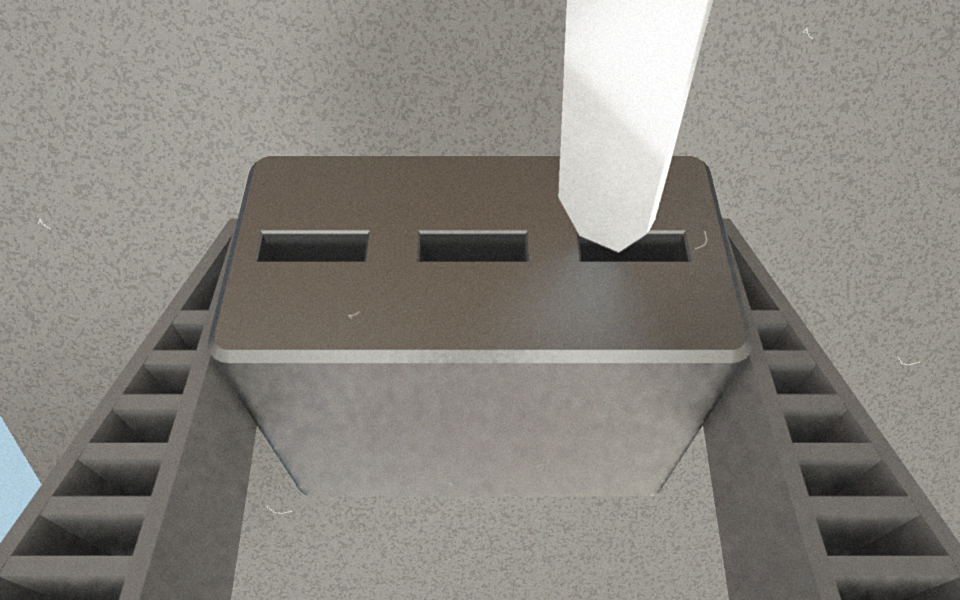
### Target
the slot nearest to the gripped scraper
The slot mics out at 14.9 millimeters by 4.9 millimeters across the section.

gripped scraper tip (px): (600, 240)
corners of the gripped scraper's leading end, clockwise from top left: (583, 229), (622, 245), (618, 252), (579, 235)
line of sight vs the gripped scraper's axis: 31 degrees
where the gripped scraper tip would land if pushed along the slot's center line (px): (599, 246)
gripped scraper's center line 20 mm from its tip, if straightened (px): (625, 132)
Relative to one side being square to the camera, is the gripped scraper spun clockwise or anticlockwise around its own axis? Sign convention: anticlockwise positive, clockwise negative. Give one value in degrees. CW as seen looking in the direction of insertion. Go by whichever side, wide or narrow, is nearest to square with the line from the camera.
-18
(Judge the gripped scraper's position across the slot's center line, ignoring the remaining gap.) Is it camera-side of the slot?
Yes.
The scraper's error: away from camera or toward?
Toward the camera.
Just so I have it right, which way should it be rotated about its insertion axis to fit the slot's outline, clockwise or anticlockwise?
Anticlockwise
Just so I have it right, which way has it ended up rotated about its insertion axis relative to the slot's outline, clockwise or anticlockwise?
Clockwise
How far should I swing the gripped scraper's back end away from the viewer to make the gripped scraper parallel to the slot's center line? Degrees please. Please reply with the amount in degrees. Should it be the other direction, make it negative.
8
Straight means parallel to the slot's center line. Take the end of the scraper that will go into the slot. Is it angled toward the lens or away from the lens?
Away from the lens
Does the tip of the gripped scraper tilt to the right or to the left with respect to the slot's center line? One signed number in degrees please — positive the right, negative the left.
2
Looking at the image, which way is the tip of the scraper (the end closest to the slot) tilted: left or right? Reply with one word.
right
